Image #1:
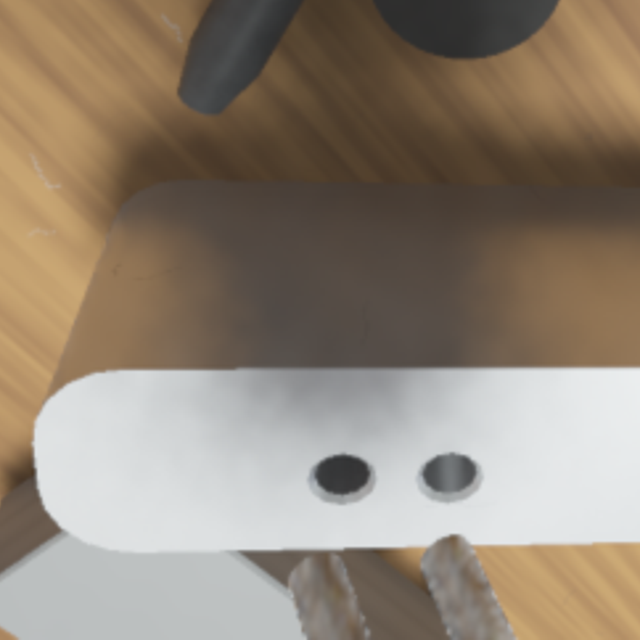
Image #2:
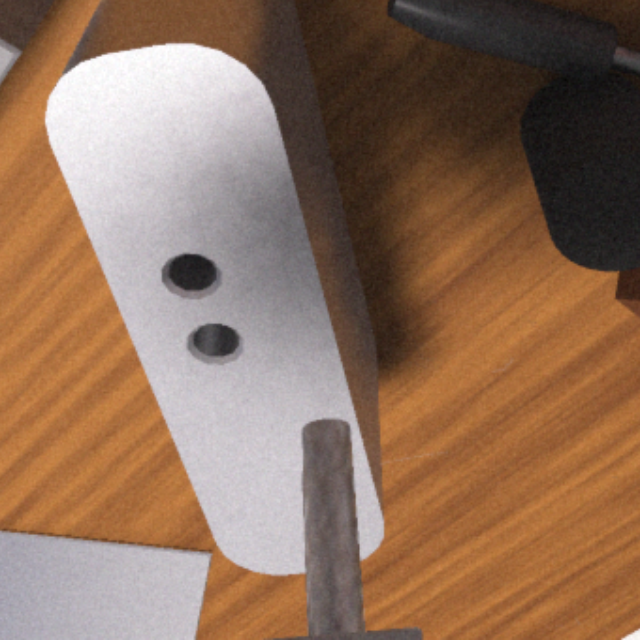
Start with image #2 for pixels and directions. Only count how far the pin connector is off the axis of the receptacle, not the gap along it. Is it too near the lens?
Yes

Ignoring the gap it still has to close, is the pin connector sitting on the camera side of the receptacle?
Yes

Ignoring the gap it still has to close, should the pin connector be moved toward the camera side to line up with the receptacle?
No

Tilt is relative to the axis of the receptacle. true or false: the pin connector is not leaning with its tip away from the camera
true

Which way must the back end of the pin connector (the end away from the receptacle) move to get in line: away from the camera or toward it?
Toward it

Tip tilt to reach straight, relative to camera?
18.0° away from the camera.

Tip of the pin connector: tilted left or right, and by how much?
Left by 5.9°

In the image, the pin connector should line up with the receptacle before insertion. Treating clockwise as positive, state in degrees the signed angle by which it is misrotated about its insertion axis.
+11.9°

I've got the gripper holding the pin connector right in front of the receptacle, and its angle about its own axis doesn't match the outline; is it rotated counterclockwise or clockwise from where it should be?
It's rotated 11.9° clockwise from where it should be.

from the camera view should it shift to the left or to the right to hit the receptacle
to the left

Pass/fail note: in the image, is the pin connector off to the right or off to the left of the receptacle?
Off to the right

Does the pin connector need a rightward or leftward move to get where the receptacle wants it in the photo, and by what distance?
Leftward, 15 mm
